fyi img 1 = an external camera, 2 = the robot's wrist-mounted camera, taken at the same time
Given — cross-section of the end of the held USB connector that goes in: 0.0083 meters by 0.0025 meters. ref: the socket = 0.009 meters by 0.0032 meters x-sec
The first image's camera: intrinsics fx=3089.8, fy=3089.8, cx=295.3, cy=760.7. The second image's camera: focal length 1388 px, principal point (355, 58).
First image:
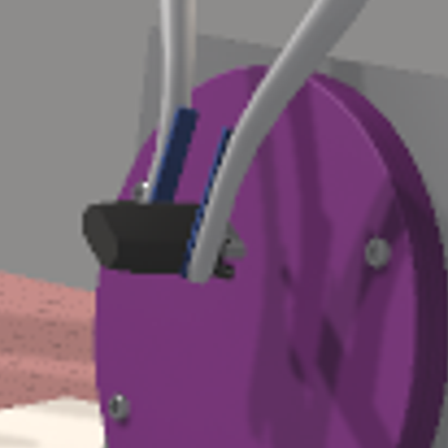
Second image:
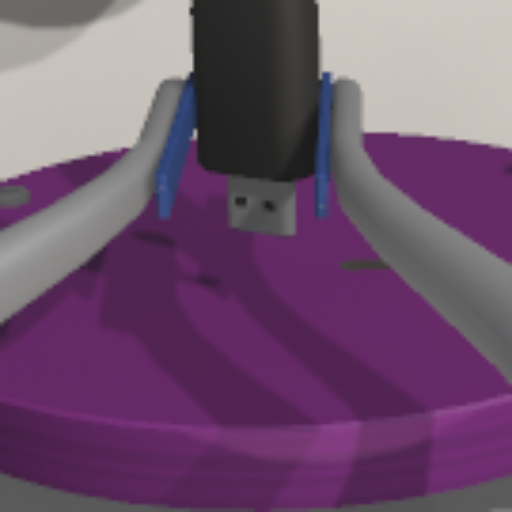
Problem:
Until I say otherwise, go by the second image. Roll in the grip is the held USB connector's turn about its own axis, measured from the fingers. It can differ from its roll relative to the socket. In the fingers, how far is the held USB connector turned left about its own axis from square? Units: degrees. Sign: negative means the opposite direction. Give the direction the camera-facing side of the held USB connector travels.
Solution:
+30
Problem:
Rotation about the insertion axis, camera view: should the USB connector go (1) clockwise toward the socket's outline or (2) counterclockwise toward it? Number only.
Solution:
2
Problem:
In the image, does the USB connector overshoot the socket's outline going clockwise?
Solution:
Yes.
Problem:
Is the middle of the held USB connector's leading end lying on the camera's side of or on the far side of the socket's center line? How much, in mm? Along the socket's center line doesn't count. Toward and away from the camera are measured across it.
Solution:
Camera's side, 9 mm
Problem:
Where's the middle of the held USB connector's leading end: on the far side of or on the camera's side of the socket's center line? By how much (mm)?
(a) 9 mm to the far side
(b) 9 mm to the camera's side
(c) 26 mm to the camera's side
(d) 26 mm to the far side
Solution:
b
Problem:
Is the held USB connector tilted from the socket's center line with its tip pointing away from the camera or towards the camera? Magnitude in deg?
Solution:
Towards, 1 degree
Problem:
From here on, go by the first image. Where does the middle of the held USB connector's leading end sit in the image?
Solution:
(236, 239)
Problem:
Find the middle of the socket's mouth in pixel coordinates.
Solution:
(220, 269)
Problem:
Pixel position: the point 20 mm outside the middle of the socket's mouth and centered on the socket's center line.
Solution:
(133, 265)
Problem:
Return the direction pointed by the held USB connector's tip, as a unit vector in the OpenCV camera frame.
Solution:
[0.78, -0.08, 0.62]
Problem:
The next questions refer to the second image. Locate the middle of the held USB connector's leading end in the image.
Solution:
(262, 230)
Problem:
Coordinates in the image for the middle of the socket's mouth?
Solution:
(377, 263)
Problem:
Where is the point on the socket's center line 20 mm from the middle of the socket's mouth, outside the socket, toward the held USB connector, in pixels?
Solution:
(374, 97)
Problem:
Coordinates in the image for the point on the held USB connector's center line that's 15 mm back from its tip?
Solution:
(257, 96)
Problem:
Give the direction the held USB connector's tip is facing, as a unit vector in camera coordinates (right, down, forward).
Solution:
[0.02, 0.98, 0.20]
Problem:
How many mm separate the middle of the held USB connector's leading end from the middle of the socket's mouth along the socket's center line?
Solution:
8 mm
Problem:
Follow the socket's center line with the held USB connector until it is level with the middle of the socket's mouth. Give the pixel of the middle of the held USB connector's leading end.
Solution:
(264, 295)
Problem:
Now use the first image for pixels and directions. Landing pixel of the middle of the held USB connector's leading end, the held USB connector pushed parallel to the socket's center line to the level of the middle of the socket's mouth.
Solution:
(269, 241)
